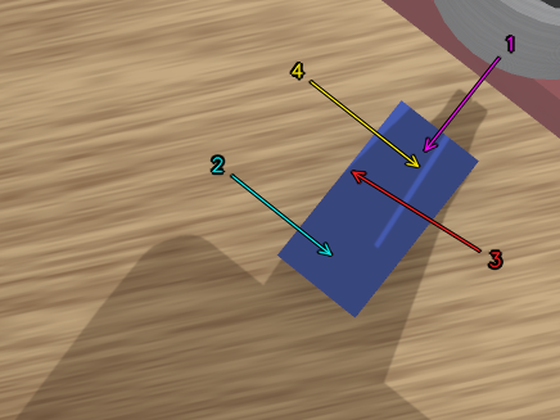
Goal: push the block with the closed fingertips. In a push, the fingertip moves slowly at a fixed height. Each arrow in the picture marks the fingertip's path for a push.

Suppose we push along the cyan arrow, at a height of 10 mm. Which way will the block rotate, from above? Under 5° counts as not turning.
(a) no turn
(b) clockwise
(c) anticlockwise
c
